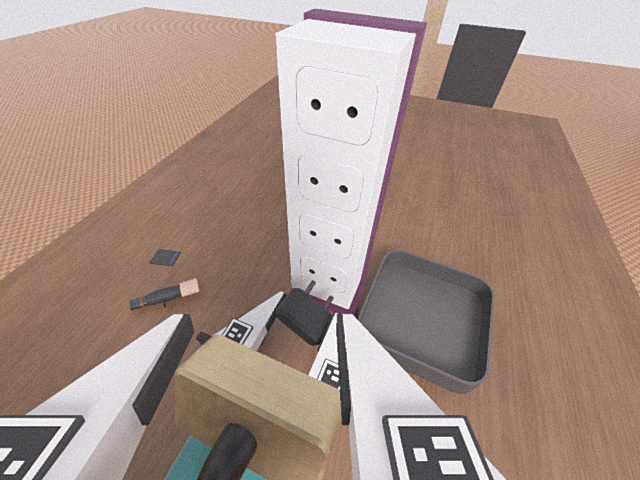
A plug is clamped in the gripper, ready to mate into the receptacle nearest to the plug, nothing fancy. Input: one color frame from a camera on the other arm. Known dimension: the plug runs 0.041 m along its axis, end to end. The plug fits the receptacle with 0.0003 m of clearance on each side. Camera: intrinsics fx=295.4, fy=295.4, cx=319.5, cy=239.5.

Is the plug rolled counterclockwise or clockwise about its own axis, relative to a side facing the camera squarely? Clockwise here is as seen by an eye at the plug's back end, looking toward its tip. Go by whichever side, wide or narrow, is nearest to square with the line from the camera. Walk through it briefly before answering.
Across its tip, its midline runs from (312, 280) to (333, 298)
Square to the camera, that would run from (311, 281) to (335, 297)
So it's rolled about 12° clockwise
Final answer: Clockwise

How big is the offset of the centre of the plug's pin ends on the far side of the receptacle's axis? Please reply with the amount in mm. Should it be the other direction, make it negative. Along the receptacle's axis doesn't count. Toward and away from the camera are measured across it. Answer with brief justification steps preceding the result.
Tip at (323, 289), receptacle at (322, 275)
Gap along the axis ≈ 9.7 mm
Pushed straight in, it lands at (327, 280)
Its miss has a component of 1.9 px away from the camera
Scale that way ≈ 0.68 px/mm
Offset = 1.9 / 0.68 = 2.8 mm
Final answer: 2.8

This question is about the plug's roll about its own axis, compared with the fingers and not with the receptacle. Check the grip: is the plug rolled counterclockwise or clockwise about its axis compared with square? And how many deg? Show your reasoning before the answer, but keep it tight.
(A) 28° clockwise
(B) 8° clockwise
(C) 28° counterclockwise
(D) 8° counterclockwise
Across its tip, its midline runs from (312, 280) to (333, 298)
Square in the fingers, that would run from (310, 283) to (335, 295)
So it's rolled about 28° clockwise
Final answer: A

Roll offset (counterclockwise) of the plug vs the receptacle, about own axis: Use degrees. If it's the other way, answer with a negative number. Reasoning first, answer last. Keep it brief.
Across its tip, its midline runs from (312, 280) to (333, 298)
Matched to the receptacle, that would run from (310, 283) to (335, 295)
So it's rolled about 28° clockwise
Final answer: -28

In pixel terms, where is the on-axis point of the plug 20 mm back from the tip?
(310, 308)

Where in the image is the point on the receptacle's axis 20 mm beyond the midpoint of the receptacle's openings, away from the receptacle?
(312, 294)
